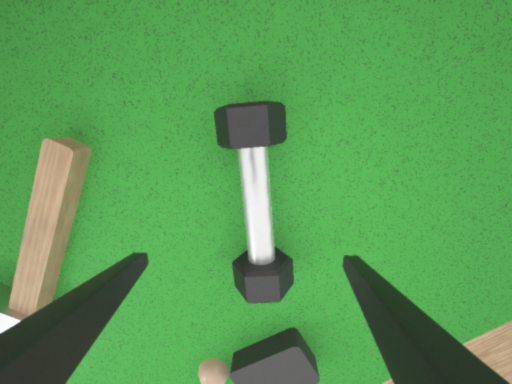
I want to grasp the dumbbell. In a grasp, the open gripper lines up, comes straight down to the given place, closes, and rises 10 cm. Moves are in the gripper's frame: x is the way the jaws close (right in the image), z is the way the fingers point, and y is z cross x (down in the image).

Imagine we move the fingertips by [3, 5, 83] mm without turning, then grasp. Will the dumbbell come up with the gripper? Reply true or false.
false
